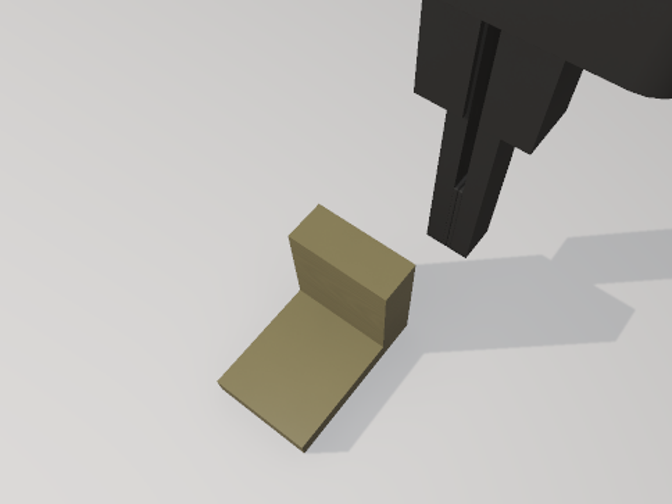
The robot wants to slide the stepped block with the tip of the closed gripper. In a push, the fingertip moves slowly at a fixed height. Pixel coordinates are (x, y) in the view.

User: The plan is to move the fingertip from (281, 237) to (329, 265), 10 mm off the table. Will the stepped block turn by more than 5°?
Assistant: Yes.
